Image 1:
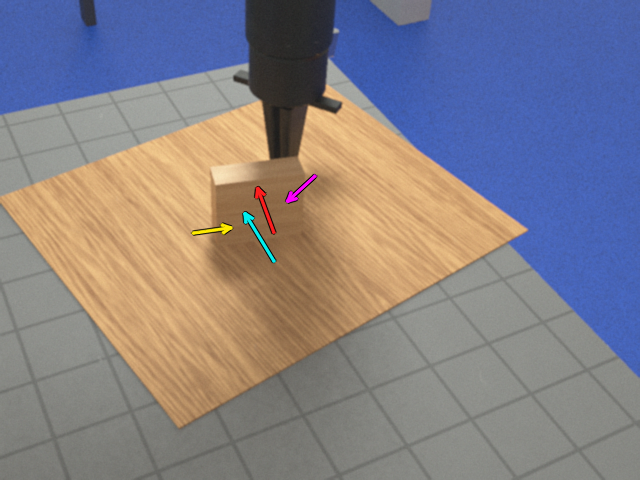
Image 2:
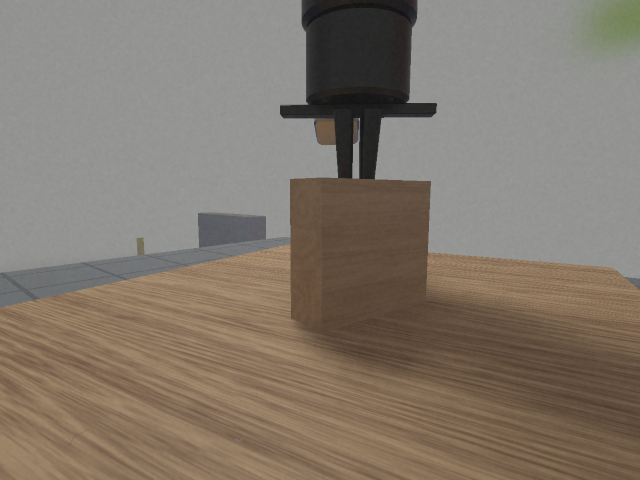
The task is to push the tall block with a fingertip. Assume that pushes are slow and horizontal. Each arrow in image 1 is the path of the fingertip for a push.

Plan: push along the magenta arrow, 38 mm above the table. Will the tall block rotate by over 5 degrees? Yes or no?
Yes
